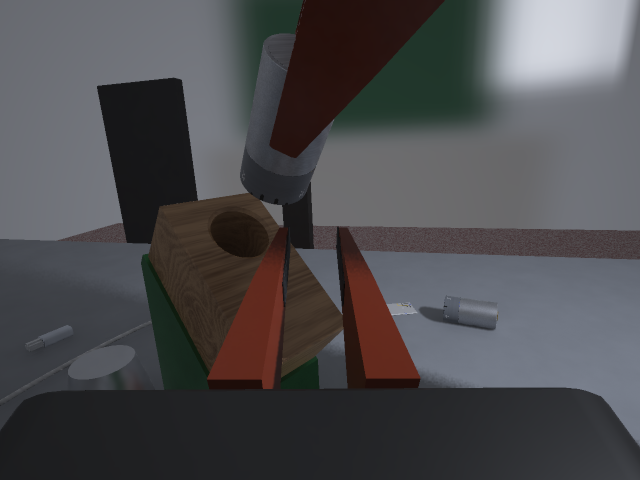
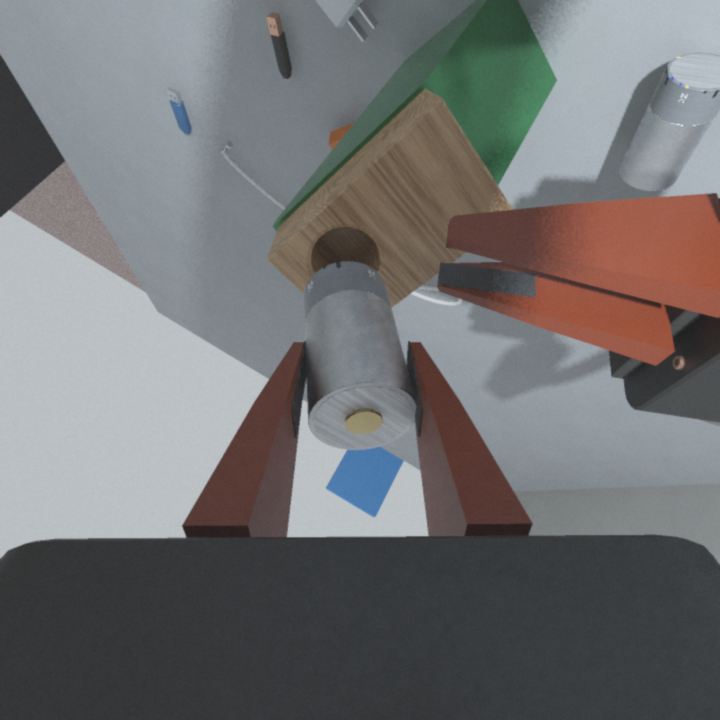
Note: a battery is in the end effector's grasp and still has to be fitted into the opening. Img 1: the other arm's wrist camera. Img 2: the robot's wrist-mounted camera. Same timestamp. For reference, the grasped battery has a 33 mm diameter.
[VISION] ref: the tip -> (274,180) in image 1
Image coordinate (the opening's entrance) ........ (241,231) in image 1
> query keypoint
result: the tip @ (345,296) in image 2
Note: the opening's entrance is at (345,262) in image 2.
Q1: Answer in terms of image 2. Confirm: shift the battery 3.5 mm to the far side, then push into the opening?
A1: Not yet. Swing the battery's back end 5 degrees left and 9 degrees to the near side, pivoting on its tip. Then make that move, and push it straight in.
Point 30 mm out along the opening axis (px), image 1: (260,193)
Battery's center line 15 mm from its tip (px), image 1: (281,156)
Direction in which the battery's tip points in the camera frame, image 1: [-0.29, 0.60, 0.75]
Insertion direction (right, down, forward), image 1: [-0.44, 0.62, 0.65]
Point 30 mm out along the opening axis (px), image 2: (345,292)
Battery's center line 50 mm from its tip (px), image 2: (359,391)
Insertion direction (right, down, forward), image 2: [-0.03, -0.59, 0.81]
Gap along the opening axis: 40.6 mm
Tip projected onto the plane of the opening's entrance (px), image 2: (345,255)
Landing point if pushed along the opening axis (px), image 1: (247,233)
